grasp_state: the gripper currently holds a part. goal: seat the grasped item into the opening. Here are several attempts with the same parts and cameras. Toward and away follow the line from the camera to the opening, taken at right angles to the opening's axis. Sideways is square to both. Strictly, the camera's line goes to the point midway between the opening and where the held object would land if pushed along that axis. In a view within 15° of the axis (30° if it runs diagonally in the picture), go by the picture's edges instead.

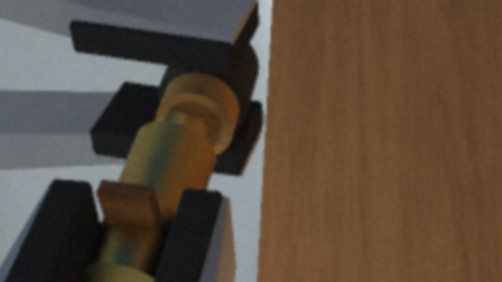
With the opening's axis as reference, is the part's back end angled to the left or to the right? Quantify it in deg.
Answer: 0.5 degrees left
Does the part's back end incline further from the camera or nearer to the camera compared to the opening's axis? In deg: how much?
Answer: 11.1 degrees further
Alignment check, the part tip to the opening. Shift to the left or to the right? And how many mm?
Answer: 1.5 mm right
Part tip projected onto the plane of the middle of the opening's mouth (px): (191, 108)

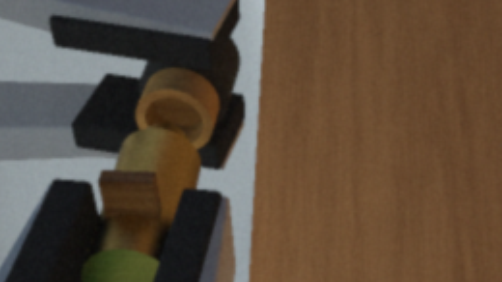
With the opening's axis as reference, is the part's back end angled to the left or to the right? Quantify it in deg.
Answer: 2.9 degrees right
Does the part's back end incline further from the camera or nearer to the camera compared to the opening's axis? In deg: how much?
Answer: 1.7 degrees nearer
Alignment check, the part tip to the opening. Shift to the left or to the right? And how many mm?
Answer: 0.2 mm right
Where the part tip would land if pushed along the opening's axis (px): (173, 119)

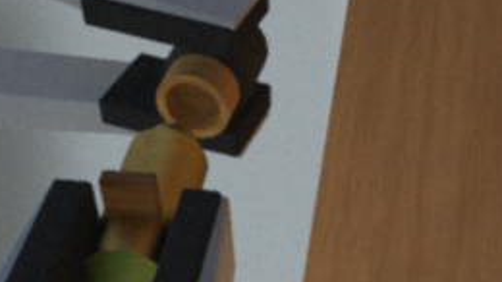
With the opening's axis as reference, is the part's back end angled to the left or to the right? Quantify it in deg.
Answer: 5.7 degrees right
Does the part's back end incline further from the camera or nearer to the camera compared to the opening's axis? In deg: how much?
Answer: 4.1 degrees nearer
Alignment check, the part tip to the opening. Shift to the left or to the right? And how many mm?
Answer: 0.1 mm left
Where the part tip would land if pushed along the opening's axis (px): (194, 105)

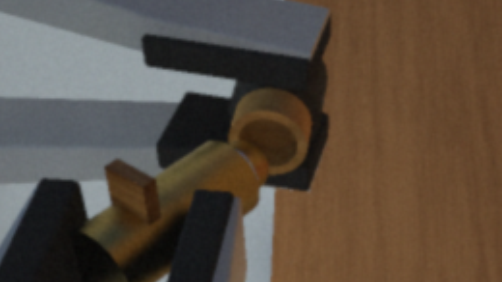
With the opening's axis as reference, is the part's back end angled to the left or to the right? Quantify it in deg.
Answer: 31.3 degrees left
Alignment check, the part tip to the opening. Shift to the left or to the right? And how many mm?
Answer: 2.0 mm right
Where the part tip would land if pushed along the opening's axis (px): (255, 148)

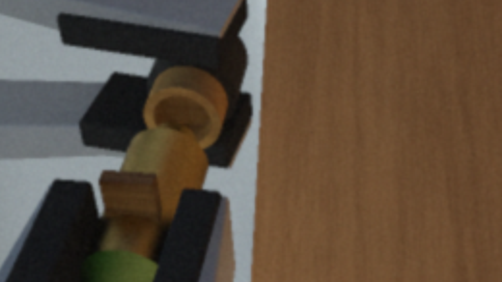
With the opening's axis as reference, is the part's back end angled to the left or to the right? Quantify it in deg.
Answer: 0.0 degrees
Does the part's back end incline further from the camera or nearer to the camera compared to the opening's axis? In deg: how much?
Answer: 0.0 degrees
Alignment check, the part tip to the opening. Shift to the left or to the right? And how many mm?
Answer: 0.0 mm
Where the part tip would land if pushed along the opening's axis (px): (182, 120)

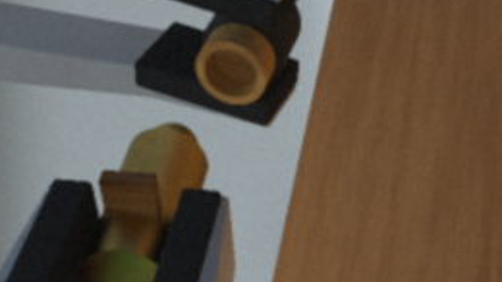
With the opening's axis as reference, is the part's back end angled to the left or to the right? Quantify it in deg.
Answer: 6.8 degrees right
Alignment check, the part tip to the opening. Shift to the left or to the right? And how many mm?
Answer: 2.7 mm right
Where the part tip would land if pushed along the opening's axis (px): (215, 72)

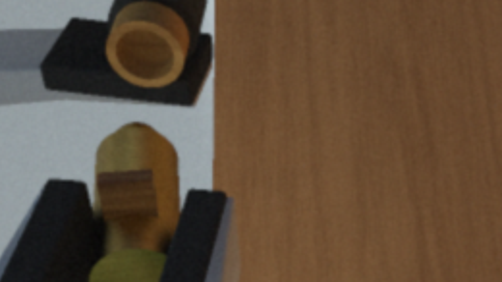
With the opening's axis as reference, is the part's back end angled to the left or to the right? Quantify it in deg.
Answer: 9.3 degrees right
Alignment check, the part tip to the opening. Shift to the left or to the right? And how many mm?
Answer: 3.0 mm left
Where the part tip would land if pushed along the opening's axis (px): (152, 88)

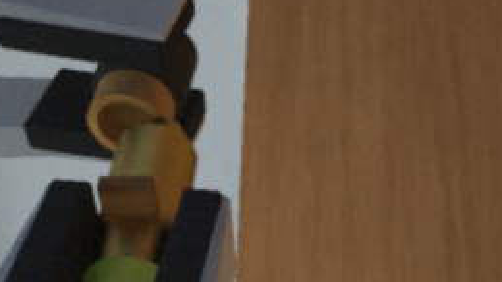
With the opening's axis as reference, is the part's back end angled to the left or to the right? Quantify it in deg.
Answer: 3.9 degrees right
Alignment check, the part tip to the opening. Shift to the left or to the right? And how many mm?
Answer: 5.9 mm left
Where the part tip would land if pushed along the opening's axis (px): (162, 130)
